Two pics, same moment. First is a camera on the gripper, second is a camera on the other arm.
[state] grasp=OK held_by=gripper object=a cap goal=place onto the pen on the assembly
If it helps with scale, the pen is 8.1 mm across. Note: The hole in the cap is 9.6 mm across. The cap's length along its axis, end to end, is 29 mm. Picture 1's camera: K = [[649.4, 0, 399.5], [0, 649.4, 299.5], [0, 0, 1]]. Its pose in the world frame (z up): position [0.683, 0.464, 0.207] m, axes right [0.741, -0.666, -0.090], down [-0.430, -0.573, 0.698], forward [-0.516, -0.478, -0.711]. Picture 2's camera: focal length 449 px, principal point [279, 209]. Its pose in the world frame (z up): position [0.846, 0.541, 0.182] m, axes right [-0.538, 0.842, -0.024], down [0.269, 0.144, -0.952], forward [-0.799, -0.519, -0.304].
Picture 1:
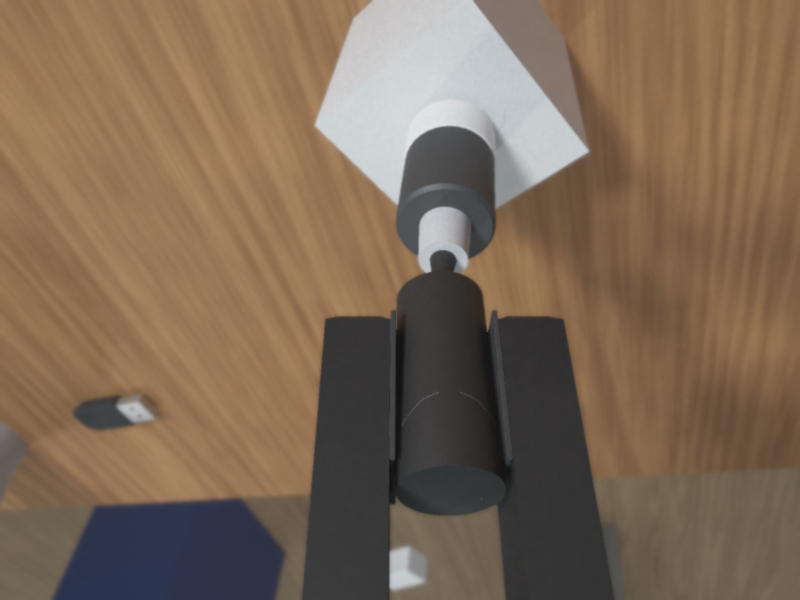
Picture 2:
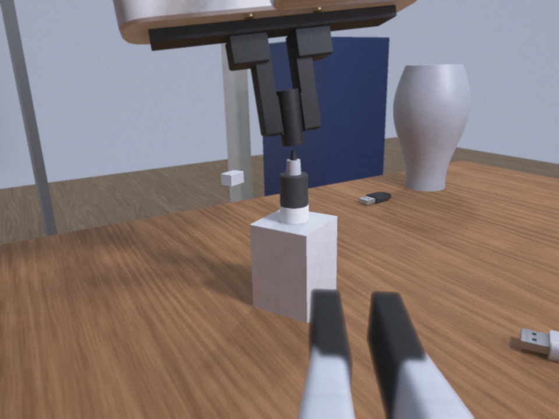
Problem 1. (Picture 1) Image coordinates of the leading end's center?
[439, 300]

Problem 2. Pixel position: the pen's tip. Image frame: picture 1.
[441, 284]

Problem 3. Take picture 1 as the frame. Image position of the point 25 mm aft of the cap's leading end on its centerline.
[448, 463]

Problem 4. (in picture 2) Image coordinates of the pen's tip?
[293, 150]

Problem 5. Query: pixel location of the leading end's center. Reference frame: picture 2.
[293, 144]

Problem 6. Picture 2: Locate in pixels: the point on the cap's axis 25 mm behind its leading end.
[287, 96]

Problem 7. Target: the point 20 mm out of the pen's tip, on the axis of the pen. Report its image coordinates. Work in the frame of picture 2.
[292, 112]

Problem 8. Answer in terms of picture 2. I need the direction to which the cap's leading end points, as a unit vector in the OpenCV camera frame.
[0.13, 0.95, 0.28]

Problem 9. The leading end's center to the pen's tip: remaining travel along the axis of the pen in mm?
3.2 mm

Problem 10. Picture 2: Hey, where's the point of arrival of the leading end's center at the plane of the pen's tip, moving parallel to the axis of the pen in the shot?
[293, 150]

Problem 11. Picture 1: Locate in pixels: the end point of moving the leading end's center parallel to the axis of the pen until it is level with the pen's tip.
[440, 284]

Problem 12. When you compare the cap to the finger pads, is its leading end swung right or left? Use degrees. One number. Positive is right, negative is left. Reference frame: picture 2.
0

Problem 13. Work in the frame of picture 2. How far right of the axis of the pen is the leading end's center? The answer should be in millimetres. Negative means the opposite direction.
0.1

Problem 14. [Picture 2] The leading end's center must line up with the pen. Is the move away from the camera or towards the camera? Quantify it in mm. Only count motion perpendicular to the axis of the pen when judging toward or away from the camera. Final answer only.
towards, 0.1 mm

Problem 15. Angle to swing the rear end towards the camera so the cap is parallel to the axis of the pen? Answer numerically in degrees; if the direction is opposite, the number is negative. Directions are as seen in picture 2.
1

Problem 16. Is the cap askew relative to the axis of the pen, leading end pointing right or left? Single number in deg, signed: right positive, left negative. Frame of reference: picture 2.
6

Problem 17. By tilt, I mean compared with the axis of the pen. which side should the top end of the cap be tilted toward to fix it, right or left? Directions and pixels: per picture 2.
right

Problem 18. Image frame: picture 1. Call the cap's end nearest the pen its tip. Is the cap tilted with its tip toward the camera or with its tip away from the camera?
It's tilted 3° with its tip toward the camera.

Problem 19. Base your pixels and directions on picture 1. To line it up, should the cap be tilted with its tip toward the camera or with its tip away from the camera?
Tilt it 3° with its tip away from the camera.
